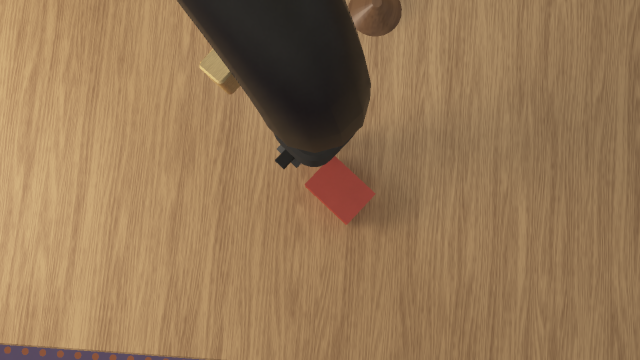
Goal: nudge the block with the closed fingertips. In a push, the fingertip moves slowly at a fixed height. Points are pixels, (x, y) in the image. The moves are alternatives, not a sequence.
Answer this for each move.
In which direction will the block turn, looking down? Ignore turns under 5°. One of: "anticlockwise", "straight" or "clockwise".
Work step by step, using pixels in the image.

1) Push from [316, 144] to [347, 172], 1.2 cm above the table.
Center of mass: [339, 190]
Looking along the push, its line passes 1.7 cm left of the center of mass.
Pushing on the left turns it clockwise.
Answer: clockwise

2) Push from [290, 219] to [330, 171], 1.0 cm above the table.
Center of mass: [339, 190]
Looking along the push, its line passes 1.9 cm left of the center of mass.
Pushing on the left turns it clockwise.
Answer: clockwise

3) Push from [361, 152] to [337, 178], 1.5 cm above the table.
Center of mass: [339, 190]
Looking along the push, its line passes 0.9 cm right of the center of mass.
Pushing on the right turns it counterclockwise.
Answer: anticlockwise

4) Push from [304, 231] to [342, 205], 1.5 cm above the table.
Center of mass: [339, 190]
Looking along the push, its line passes 1.3 cm right of the center of mass.
Pushing on the right turns it counterclockwise.
Answer: anticlockwise

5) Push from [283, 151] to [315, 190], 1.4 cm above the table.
Center of mass: [339, 190]
Looking along the push, its line passes 1.7 cm right of the center of mass.
Pushing on the right turns it counterclockwise.
Answer: anticlockwise
